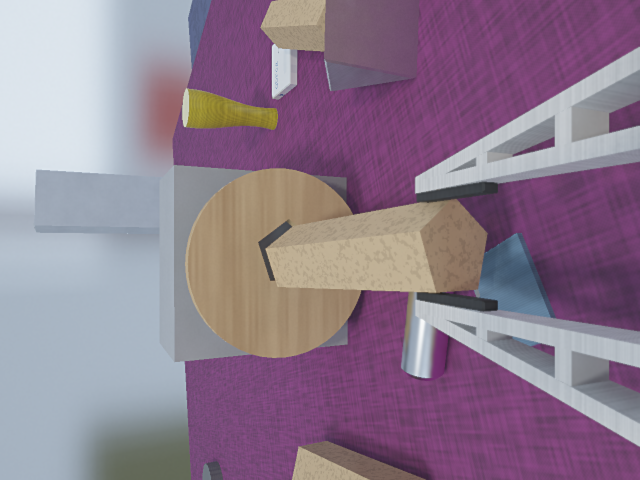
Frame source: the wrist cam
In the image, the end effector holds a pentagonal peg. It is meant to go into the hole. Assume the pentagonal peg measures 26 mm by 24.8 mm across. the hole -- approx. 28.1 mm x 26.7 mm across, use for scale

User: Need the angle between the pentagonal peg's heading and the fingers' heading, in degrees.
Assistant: 11

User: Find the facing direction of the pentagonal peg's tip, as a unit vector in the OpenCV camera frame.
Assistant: [-0.55, 0.06, 0.84]

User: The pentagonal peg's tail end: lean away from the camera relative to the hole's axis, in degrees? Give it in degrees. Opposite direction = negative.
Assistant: 7

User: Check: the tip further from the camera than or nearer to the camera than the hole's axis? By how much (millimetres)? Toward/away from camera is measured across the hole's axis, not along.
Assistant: 1.8 mm nearer

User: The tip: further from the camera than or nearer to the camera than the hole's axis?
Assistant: nearer

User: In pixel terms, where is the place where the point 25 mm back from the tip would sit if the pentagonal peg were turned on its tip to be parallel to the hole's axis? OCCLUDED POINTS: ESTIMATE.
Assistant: [320, 259]

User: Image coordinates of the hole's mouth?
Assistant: [289, 252]

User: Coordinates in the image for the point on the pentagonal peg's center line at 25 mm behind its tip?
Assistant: [328, 256]

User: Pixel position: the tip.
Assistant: [294, 259]

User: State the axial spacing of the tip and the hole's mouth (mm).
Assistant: 10.2

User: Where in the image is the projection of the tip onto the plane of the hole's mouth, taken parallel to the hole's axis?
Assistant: [285, 258]
